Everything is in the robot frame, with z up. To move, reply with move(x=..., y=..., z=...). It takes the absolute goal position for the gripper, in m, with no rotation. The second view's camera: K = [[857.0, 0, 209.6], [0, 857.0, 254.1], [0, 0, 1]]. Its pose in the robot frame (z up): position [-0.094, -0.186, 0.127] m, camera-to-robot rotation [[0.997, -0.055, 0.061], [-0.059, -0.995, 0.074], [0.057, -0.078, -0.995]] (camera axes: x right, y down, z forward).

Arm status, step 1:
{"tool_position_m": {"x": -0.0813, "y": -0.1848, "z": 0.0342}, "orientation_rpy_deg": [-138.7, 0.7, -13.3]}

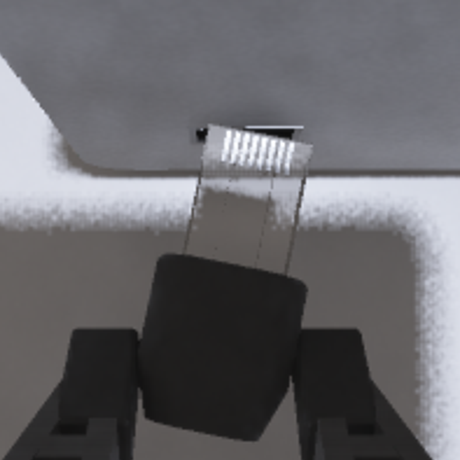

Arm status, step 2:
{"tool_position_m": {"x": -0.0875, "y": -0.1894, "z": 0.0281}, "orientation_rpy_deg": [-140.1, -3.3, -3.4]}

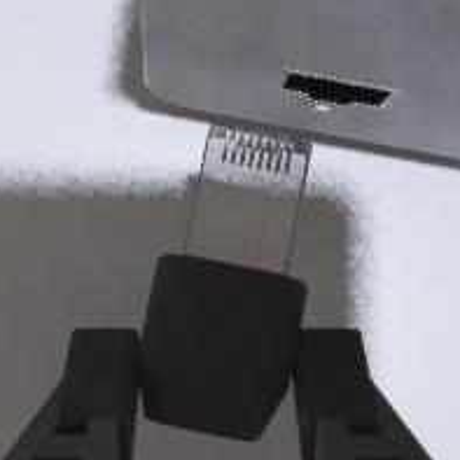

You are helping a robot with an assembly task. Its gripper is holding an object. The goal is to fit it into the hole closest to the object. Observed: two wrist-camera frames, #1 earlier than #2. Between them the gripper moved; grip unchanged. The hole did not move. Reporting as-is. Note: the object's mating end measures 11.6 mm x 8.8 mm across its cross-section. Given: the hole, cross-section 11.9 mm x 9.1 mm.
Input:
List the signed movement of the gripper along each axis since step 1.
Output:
{"x": -0.0062, "y": -0.0046, "z": -0.0061}

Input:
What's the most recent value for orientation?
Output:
[-140.1, -3.3, -3.4]
